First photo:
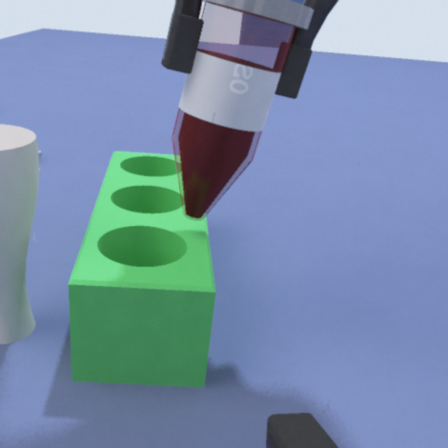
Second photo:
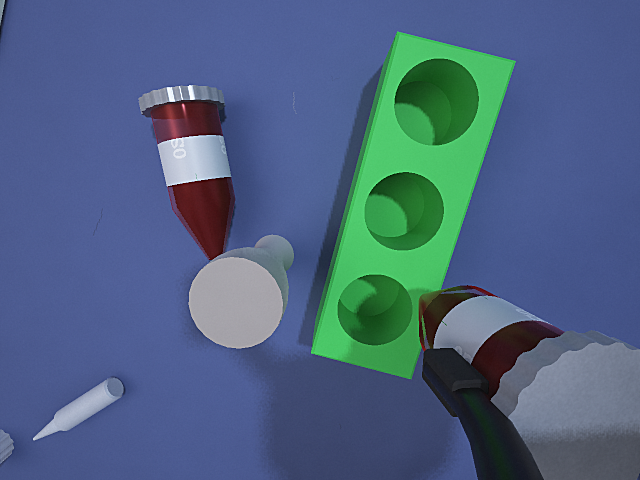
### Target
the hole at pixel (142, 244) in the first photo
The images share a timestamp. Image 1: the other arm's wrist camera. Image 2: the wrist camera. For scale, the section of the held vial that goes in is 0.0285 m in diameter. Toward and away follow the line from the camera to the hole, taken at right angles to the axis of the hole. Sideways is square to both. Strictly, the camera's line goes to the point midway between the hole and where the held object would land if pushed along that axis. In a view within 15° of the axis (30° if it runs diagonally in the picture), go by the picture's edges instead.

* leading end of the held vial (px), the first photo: (192, 216)
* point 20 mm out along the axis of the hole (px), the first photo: (144, 190)
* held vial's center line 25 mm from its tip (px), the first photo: (211, 149)
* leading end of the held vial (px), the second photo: (427, 301)
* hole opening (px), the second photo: (374, 310)
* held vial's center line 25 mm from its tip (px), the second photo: (460, 327)
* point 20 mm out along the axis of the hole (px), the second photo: (380, 330)
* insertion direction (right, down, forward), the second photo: [0.06, -0.17, 0.98]
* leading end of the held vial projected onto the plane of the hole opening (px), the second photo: (423, 295)
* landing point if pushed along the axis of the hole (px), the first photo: (191, 233)

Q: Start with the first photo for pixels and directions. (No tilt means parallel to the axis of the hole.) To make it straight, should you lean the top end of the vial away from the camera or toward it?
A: toward

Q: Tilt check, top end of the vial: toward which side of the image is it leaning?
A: Right

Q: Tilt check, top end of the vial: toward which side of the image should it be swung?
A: Left

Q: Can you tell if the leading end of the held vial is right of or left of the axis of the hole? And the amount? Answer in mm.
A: 17.0 mm right

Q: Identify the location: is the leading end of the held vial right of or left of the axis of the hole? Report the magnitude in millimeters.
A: 17.0 mm right

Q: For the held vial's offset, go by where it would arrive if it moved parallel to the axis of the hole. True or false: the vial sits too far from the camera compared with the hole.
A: True

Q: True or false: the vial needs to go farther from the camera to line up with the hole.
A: False
